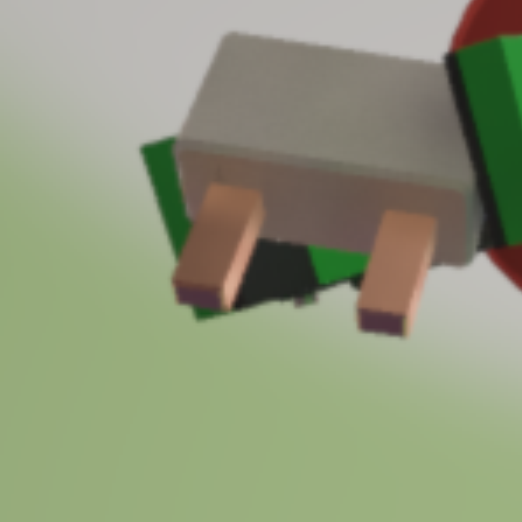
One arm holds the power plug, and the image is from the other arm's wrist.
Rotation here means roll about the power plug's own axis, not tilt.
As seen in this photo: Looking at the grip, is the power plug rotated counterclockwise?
No

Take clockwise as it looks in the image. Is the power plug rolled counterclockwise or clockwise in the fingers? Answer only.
Clockwise

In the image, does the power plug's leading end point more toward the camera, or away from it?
Toward

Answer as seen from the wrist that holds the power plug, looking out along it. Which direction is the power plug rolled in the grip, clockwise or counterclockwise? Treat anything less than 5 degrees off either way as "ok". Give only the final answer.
Counterclockwise
